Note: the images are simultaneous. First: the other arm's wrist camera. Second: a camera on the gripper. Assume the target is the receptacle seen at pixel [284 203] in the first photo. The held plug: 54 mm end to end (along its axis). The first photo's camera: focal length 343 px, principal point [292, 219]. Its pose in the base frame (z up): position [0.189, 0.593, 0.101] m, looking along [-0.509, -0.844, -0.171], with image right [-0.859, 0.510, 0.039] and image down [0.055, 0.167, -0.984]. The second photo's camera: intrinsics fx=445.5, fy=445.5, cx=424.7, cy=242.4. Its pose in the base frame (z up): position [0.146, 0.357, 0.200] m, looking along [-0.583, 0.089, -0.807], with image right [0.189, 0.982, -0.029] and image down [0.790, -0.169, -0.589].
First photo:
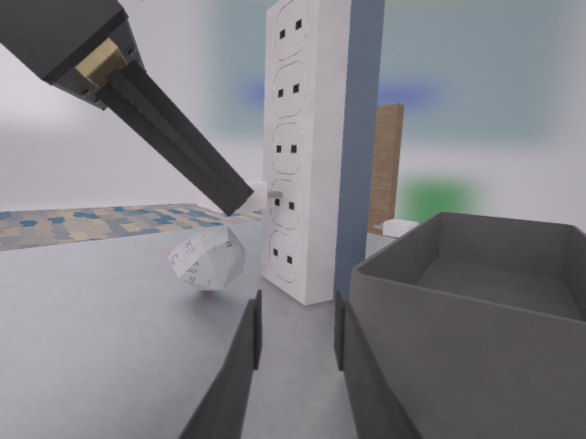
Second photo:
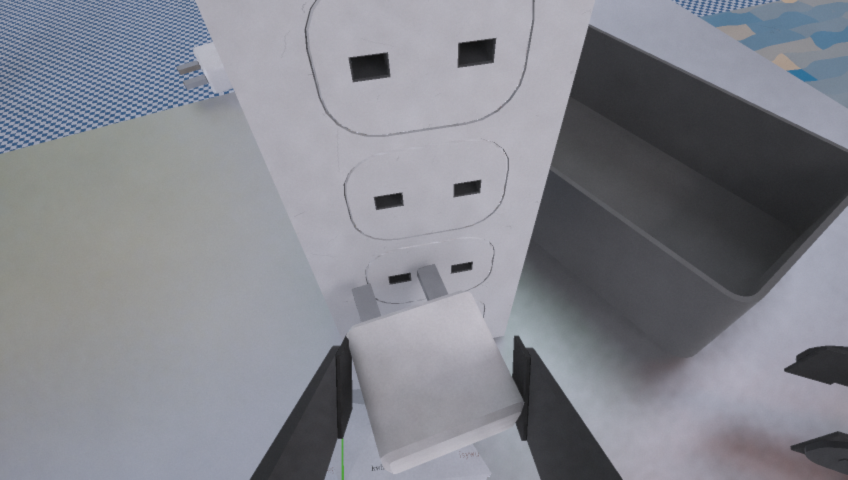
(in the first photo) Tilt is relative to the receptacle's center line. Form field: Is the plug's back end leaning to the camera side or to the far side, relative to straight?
The back end leans 9° to the camera side.
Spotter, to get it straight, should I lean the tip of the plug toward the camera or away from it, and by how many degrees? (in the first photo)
Toward the camera, 9°
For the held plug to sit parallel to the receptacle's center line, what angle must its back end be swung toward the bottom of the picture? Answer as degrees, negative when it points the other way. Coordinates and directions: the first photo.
-2
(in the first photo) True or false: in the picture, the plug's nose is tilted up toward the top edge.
True
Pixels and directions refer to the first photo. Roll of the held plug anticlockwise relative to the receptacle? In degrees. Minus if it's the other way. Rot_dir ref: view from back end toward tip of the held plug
-1
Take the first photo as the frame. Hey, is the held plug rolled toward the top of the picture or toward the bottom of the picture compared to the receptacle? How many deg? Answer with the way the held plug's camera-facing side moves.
1 deg down
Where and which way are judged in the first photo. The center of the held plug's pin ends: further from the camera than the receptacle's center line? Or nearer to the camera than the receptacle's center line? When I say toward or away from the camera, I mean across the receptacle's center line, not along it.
Further
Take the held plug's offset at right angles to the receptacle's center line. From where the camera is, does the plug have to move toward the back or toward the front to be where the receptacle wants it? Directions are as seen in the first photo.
front
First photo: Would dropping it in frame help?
Yes
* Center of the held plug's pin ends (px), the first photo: [271, 192]
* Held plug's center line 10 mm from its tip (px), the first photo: [260, 192]
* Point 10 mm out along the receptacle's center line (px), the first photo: [272, 204]
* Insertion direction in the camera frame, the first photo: [0.86, -0.05, 0.51]
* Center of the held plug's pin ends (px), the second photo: [393, 278]
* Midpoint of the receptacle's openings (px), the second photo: [431, 273]
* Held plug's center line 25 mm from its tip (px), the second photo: [419, 346]
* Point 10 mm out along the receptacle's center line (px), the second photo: [436, 297]
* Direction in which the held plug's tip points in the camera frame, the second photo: [-0.34, -0.76, 0.56]
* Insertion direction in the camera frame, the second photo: [-0.19, -0.79, 0.58]
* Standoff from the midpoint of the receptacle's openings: 4 mm
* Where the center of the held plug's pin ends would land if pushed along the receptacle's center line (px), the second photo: [392, 268]
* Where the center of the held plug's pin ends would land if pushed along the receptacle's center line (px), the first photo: [276, 192]
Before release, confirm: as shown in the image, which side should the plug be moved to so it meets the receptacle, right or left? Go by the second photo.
Right
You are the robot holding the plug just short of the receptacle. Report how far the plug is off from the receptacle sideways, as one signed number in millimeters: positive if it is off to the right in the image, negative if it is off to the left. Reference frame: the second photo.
-13 mm
